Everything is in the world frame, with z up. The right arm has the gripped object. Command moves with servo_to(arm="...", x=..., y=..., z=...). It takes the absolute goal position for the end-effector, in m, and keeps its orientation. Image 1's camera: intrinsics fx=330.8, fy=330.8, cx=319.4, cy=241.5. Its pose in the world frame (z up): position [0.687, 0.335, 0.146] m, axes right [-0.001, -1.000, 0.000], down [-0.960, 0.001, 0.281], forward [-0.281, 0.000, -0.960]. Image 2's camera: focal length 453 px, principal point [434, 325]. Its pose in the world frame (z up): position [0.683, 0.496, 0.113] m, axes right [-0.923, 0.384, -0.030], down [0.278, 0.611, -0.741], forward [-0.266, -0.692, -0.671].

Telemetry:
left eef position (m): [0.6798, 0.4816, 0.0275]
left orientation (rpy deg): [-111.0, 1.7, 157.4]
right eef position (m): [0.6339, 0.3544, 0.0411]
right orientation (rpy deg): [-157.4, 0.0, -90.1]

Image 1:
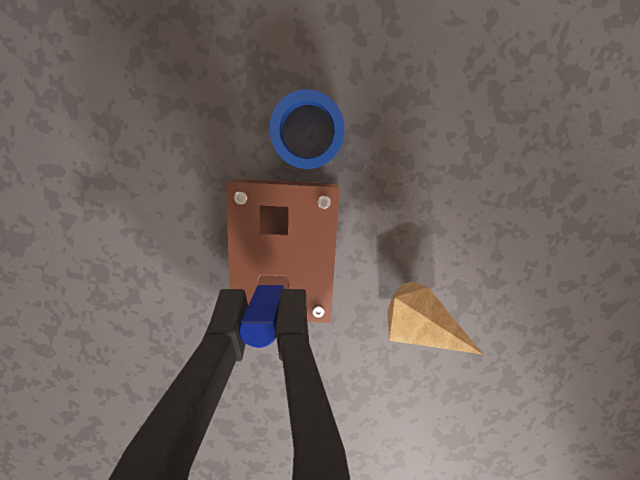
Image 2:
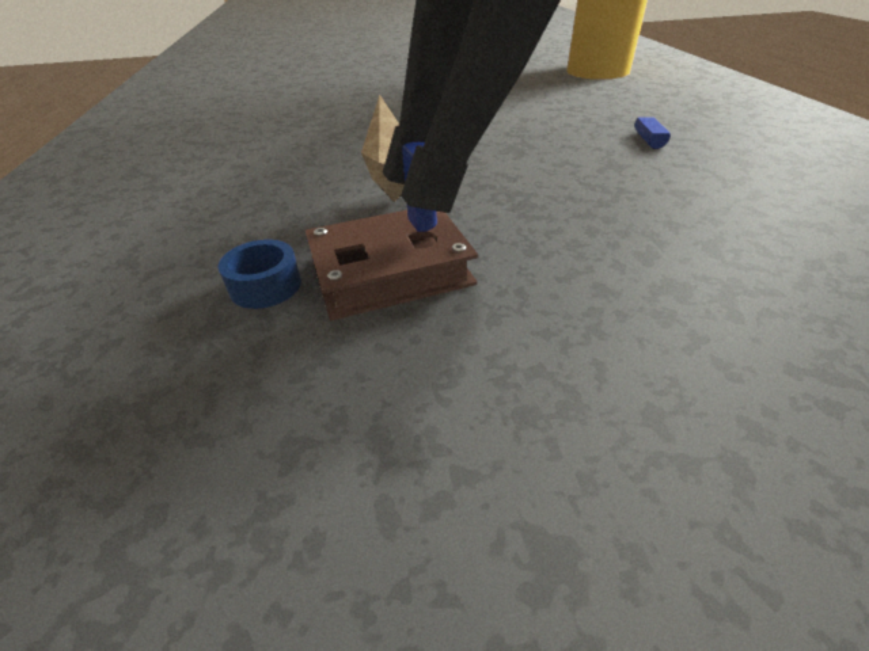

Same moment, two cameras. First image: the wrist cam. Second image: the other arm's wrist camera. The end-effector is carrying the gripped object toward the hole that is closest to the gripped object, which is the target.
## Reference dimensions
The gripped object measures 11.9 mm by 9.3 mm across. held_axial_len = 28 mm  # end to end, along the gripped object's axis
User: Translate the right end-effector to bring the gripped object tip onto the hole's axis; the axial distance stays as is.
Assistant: servo_to(arm="right", x=0.6346, y=0.3544, z=0.0411)
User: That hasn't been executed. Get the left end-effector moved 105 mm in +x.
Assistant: servo_to(arm="left", x=0.7848, y=0.4816, z=0.0275)
